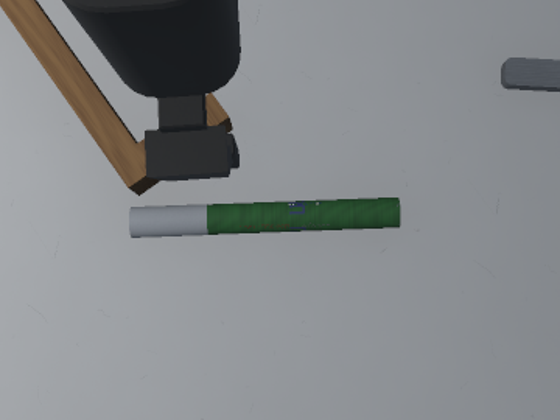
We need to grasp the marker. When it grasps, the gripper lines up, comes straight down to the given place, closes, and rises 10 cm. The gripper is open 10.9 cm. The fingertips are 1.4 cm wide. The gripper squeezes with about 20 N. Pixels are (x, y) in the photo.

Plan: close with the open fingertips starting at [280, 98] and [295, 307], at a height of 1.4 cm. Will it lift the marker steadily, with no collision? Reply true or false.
false
